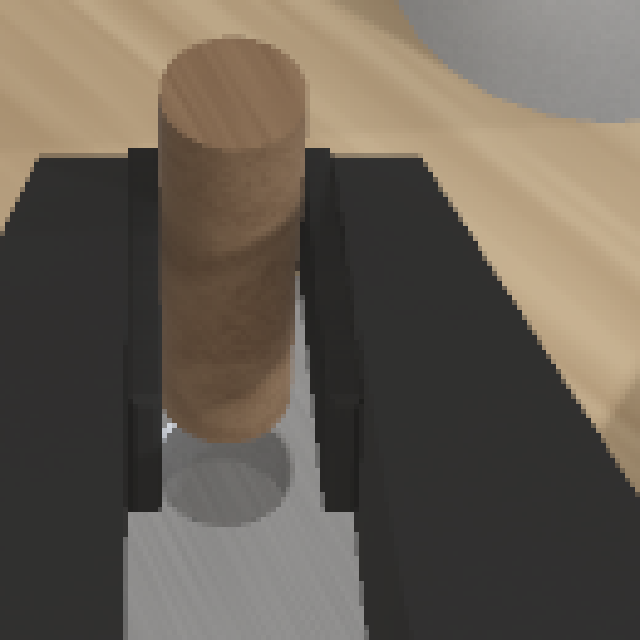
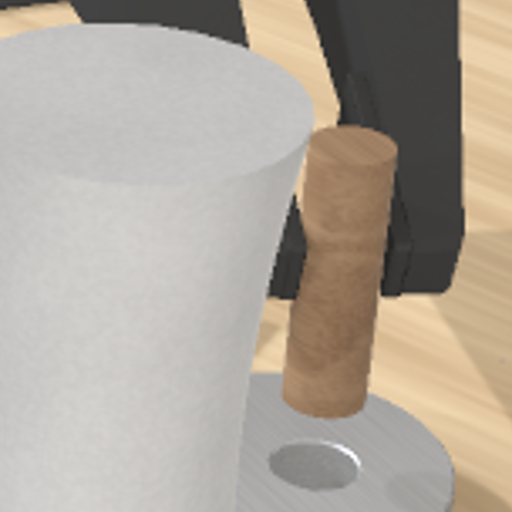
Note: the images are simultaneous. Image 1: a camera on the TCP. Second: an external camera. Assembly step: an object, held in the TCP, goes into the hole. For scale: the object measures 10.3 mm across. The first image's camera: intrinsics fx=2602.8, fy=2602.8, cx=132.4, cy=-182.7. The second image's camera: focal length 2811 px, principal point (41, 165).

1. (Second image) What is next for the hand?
It's lined up and straight, so guide it straight in.
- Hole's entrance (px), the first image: (222, 464)
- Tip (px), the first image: (224, 387)
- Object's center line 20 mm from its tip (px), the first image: (229, 222)
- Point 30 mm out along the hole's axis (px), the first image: (232, 222)
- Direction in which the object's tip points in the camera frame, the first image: [0.01, 0.74, 0.67]
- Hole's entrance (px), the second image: (314, 464)
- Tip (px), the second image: (323, 396)
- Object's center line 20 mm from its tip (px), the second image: (340, 251)
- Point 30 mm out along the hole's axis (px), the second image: (338, 250)
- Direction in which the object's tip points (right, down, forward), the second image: [-0.05, 0.89, 0.45]
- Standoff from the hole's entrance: 9.9 mm
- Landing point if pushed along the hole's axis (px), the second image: (315, 465)
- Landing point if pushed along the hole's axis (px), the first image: (221, 462)
